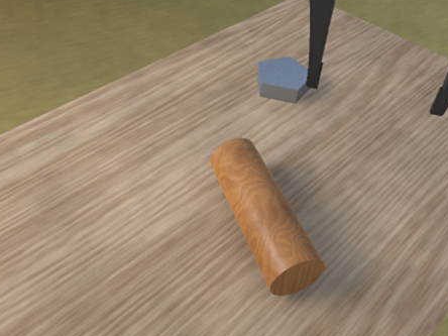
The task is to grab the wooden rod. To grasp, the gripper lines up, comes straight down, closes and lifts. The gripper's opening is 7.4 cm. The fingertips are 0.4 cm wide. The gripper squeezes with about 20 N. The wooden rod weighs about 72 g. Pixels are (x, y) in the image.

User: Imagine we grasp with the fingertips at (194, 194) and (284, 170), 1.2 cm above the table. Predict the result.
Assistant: It's held firmly, and lifts cleanly.
